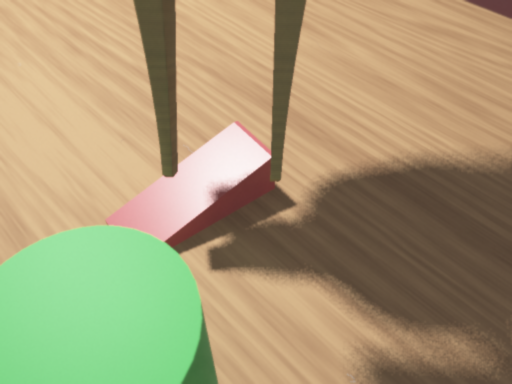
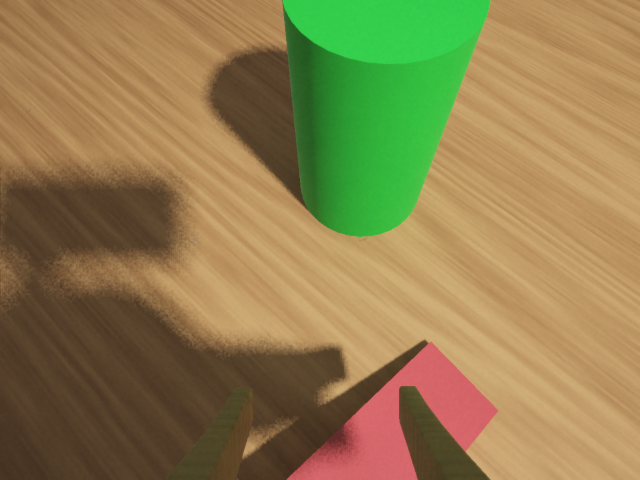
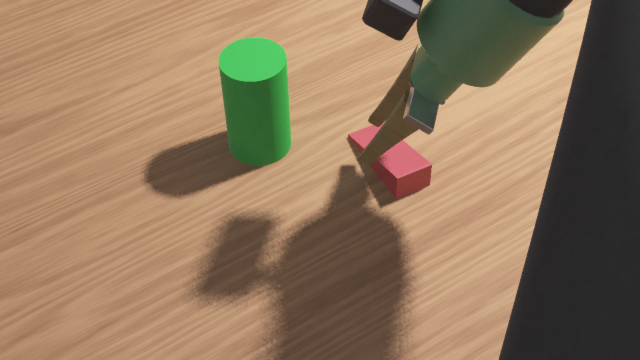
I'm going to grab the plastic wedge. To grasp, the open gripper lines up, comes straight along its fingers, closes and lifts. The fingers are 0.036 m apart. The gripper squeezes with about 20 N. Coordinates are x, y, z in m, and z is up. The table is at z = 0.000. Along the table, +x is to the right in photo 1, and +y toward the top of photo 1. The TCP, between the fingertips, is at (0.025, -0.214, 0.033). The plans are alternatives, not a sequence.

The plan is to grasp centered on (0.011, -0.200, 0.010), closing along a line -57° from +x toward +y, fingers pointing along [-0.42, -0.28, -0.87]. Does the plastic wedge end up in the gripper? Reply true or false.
true

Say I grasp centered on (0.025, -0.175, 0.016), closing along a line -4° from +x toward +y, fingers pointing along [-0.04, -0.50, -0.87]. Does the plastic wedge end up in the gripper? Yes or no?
No

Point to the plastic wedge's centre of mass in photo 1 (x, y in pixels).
(208, 185)

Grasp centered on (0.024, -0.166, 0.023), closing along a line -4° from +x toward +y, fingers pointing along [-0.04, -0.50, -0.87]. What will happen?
The fingers miss it, and close on air.

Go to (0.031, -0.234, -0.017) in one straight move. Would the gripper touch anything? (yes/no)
yes

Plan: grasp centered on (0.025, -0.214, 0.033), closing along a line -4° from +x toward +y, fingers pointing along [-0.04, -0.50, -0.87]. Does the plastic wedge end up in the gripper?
No

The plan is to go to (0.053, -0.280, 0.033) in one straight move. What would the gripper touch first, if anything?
Nothing

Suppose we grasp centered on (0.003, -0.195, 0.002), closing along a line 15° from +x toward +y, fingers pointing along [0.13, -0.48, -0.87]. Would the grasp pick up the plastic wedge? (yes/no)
no

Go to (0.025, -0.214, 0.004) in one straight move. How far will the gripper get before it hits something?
About 0.022 m

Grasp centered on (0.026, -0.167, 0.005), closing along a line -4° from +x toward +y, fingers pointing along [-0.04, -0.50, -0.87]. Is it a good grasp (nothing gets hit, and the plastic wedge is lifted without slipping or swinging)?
No.
